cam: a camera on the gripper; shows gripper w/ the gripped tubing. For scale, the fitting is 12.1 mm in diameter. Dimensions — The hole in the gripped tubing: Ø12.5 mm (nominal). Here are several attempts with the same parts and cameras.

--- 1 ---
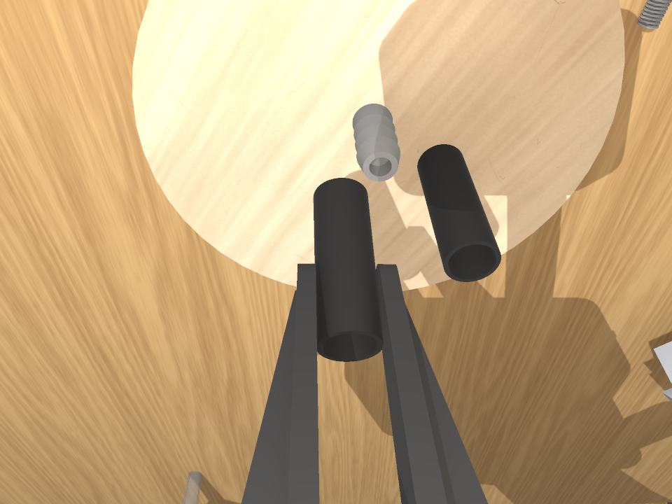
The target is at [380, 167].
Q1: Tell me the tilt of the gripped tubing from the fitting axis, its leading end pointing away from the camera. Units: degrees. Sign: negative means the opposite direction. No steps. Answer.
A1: -9
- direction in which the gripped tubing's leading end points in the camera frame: [-0.04, -0.80, 0.60]
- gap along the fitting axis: 2.9 mm

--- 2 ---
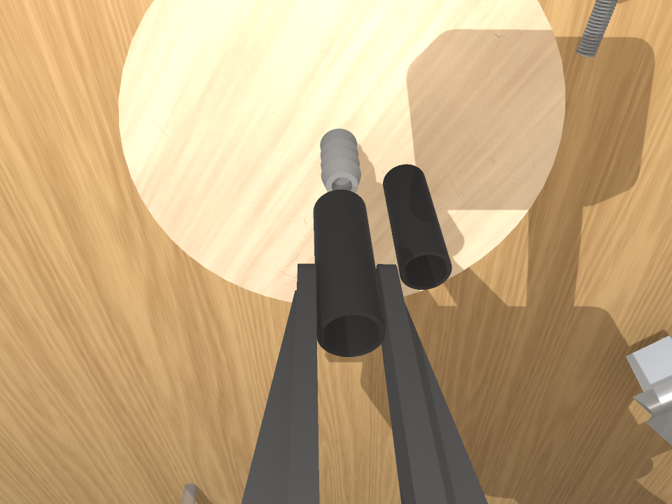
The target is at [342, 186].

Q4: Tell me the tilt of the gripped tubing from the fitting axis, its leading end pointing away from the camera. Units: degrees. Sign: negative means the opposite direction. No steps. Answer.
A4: 1
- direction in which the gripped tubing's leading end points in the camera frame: [-0.05, -0.65, 0.76]
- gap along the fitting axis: 10.8 mm
